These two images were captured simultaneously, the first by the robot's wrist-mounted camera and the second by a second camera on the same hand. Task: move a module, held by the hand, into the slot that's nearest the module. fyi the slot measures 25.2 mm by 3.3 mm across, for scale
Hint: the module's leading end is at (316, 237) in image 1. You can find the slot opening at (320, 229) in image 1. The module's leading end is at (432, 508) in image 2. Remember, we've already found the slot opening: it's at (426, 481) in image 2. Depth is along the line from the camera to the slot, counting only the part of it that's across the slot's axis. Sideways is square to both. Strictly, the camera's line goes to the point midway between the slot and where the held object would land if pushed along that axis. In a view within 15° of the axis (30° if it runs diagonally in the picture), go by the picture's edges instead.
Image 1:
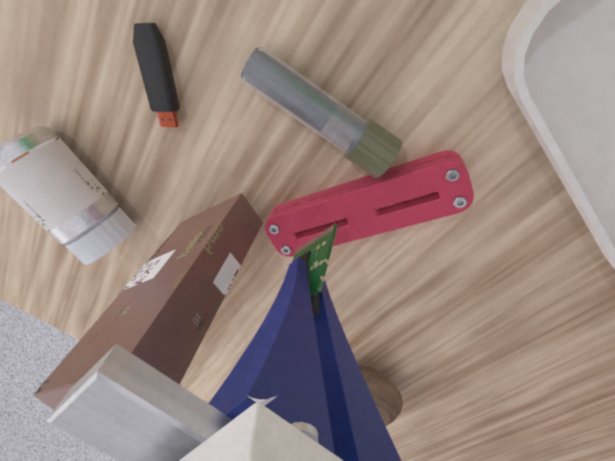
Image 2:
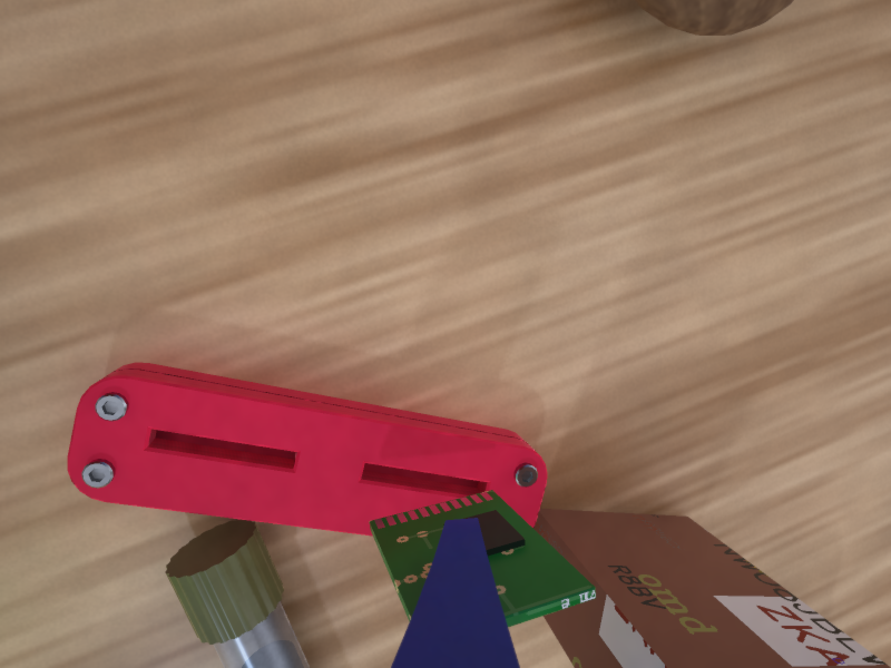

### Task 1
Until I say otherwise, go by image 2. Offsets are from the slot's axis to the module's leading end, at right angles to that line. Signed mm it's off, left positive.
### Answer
1 mm
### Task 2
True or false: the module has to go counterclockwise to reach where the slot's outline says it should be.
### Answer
False.
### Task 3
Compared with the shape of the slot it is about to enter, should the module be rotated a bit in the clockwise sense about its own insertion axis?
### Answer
Yes
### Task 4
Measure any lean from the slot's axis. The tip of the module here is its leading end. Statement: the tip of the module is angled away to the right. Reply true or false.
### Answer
false
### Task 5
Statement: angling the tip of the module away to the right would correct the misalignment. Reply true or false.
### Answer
true
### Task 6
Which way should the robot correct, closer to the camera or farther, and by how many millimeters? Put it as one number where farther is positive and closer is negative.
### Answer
-1 mm
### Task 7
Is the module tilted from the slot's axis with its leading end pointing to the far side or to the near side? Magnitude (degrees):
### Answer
0°
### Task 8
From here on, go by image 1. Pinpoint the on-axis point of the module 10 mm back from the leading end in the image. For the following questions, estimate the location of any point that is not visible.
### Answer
(311, 254)
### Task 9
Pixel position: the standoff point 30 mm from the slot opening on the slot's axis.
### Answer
(308, 274)
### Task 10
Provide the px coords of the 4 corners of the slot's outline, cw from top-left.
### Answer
(294, 233), (346, 218), (349, 224), (297, 239)
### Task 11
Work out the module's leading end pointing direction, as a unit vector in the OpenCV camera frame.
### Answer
[0.22, -0.63, 0.75]
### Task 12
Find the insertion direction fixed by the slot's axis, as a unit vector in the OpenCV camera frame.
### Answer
[0.18, -0.56, 0.81]
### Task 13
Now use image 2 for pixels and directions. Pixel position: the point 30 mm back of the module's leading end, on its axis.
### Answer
(497, 598)
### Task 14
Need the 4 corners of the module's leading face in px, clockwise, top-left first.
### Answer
(368, 520), (492, 489), (492, 497), (369, 529)
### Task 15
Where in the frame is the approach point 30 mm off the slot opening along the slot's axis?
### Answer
(464, 565)
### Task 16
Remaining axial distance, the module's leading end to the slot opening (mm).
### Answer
8 mm
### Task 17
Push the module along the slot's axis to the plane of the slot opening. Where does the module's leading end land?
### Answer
(424, 489)
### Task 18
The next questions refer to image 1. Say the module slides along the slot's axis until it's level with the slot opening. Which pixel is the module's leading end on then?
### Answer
(319, 226)
